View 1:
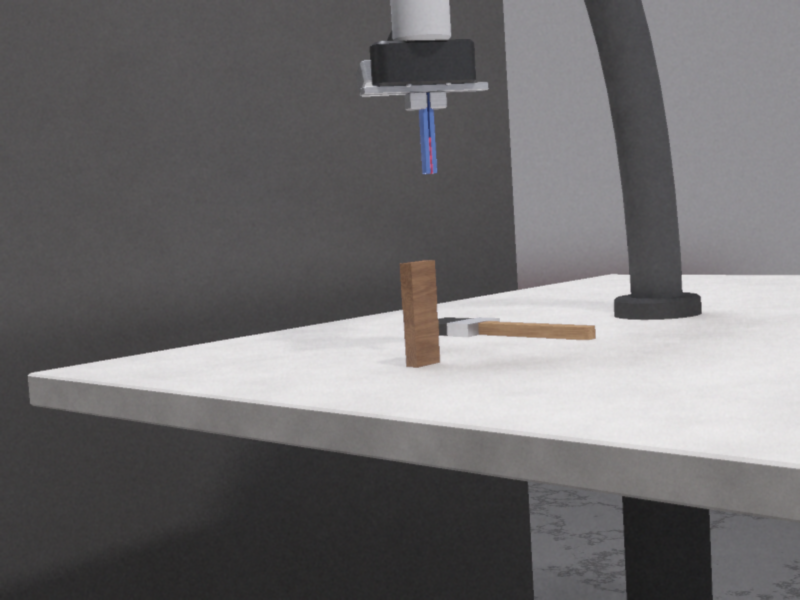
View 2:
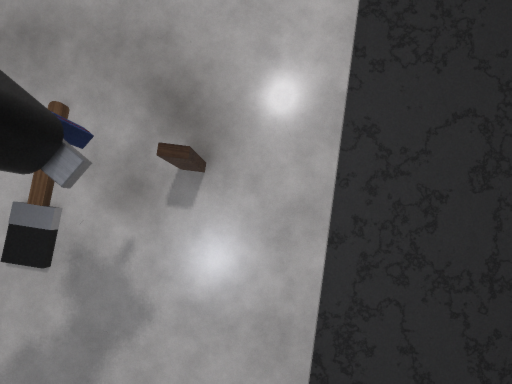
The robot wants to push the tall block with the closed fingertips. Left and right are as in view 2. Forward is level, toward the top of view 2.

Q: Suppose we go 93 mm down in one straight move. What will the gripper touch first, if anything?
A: Nothing
